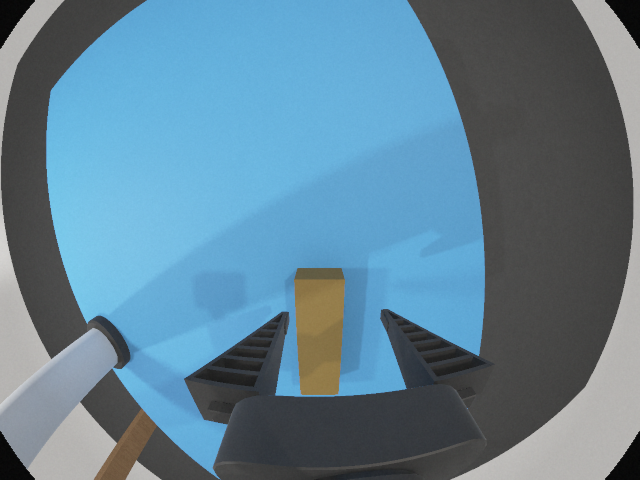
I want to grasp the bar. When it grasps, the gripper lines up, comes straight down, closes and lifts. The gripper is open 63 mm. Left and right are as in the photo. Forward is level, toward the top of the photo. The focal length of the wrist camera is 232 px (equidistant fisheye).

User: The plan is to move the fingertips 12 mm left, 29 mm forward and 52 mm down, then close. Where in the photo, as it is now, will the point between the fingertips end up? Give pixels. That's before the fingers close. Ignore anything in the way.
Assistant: [317, 255]

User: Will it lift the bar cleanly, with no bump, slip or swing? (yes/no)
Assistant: no
